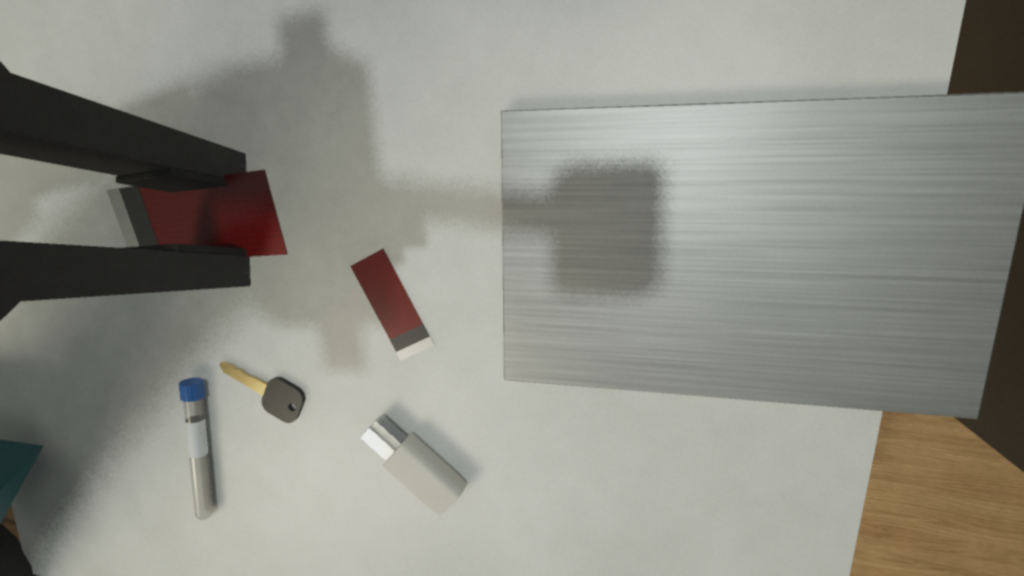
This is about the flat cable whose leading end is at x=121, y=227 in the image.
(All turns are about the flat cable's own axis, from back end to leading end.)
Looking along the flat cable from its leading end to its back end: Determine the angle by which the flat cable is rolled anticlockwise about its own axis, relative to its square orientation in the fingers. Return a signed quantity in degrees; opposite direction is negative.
-18.3
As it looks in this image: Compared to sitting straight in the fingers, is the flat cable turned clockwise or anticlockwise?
Anticlockwise
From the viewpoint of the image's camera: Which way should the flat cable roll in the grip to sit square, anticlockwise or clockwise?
Clockwise
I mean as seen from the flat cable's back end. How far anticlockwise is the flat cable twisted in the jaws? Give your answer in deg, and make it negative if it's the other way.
18.3
